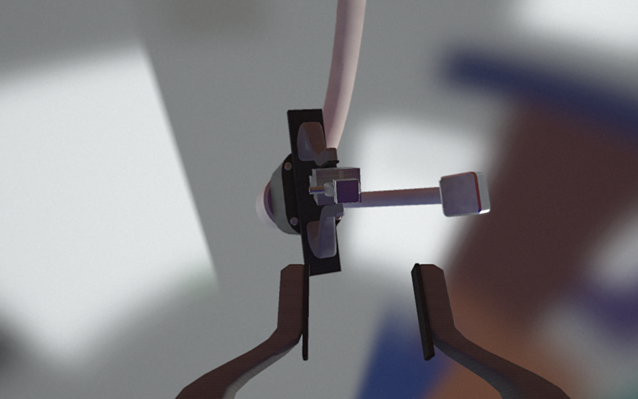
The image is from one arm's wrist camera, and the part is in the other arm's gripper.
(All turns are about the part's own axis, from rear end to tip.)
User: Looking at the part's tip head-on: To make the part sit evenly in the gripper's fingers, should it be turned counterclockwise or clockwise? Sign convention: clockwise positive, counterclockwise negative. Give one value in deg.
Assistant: -2.7
